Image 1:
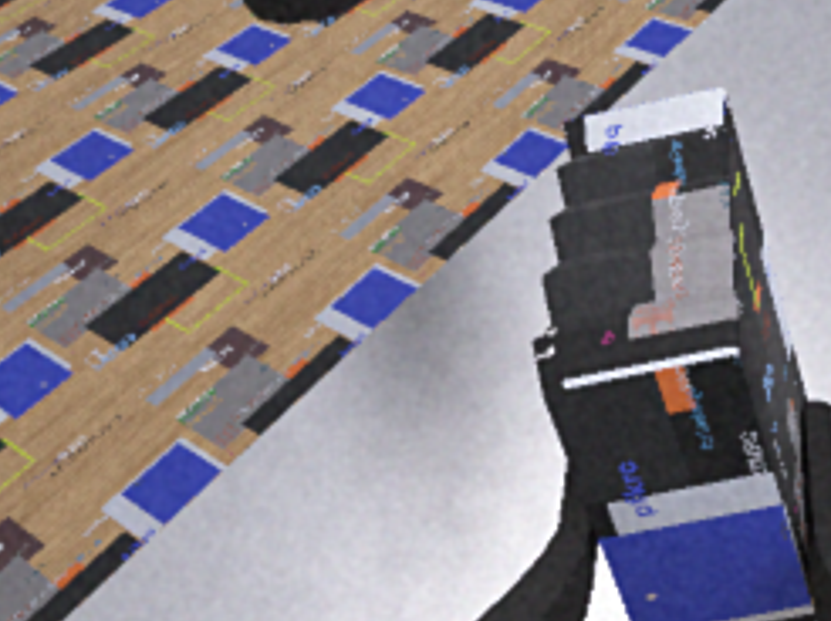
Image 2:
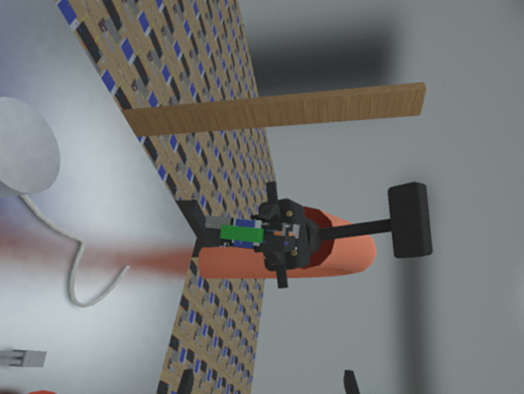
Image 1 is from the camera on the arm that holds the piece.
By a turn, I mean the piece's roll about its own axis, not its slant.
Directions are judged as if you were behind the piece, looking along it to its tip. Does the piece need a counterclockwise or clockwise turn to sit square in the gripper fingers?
Clockwise
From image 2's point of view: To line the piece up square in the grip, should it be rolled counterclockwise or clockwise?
Counterclockwise
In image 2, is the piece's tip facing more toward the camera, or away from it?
Toward
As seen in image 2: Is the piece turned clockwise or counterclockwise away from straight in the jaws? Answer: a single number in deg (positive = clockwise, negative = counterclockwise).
13
